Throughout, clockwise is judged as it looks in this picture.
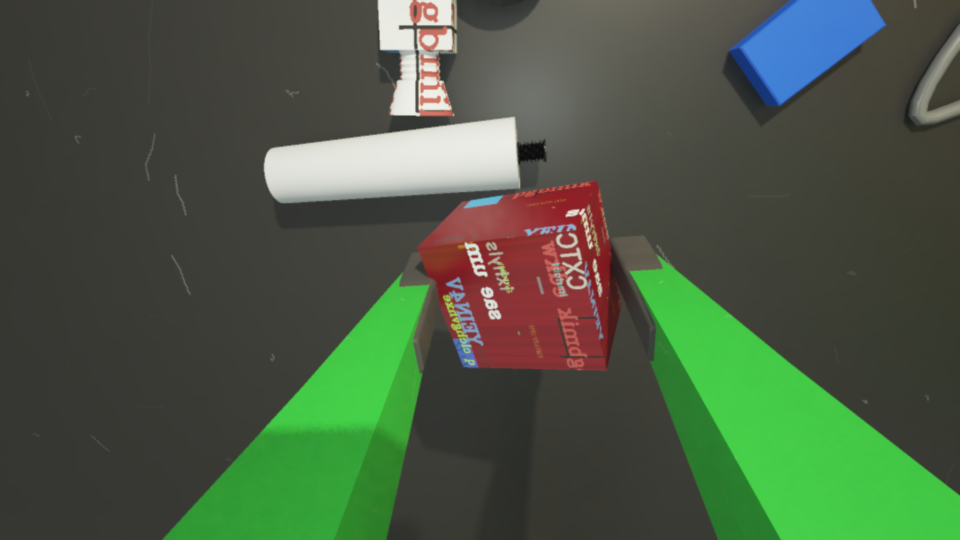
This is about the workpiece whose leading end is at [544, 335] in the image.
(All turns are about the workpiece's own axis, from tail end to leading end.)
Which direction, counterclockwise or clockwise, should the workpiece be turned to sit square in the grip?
Counterclockwise
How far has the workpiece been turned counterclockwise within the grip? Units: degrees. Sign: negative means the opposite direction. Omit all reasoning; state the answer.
-19
